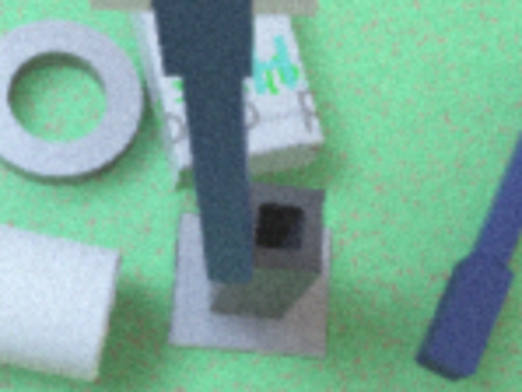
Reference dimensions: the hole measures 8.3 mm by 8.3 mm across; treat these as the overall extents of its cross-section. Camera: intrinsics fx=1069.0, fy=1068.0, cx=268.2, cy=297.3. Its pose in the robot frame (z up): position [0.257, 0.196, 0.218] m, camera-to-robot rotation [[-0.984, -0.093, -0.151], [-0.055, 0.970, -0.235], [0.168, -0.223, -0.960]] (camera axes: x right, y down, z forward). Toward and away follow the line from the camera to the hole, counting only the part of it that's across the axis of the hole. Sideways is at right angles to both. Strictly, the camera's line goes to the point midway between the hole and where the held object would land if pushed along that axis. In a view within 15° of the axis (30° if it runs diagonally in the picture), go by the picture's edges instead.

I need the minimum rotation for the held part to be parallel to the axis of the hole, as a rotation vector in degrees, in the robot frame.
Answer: [-11, -11, 0]

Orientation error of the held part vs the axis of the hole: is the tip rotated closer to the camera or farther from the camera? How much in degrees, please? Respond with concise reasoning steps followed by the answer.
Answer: Tip at (229, 262)
50 mm back along its center line: (214, 86)
If it were straight, that would be at (283, 160)
The difference has a component of 35.3 px farther from the camera
At about 7.34 px/mm, that's 35.3 / 7.34 = 4.8 mm
Its rear end leans asin(4.8 / 50) = 6° that way, so its tip points closer to the camera
So: closer, 6°

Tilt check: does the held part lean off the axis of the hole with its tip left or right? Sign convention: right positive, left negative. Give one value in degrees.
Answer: 14

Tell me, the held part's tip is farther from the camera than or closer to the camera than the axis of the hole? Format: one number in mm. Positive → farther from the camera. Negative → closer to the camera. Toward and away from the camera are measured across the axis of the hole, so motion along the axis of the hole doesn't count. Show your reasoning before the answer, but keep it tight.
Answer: Tip at (229, 262), hole at (280, 226)
Gap along the axis ≈ 1.5 mm
Pushed straight in, it lands at (228, 265)
Its miss has a component of 58.9 px closer to the camera
Scale that way ≈ 5.51 px/mm
Offset = 58.9 / 5.51 = 10.7 mm
So: -10.7

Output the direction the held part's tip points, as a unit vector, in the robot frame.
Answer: [-0.18, 0.19, -0.96]

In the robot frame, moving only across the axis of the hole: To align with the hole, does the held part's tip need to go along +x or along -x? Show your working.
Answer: Move right ≈ 4.4 mm, along [-0.90, 0.43, 0.00]
Move farther from the camera ≈ 10.7 mm, along [-0.43, -0.90, 0.00]
x: 4.4 × -0.9 + 10.7 × -0.43 = -8.6 mm
So: -x

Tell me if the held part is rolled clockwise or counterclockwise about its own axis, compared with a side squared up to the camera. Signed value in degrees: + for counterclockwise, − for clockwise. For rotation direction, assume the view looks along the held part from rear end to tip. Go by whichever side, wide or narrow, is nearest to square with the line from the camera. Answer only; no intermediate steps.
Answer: -8

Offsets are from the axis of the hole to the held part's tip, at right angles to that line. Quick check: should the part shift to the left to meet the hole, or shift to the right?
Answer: It should shift to the right.

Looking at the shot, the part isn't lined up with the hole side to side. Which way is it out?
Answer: Left

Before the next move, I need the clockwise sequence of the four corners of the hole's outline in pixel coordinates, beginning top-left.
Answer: (258, 201), (304, 206), (302, 252), (255, 247)

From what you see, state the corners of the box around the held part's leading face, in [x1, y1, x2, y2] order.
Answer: [206, 242, 253, 283]

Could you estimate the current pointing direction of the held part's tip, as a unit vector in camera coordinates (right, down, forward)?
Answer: [0.01, 0.42, 0.91]

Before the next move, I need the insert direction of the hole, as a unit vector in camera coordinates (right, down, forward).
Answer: [-0.17, 0.22, 0.96]
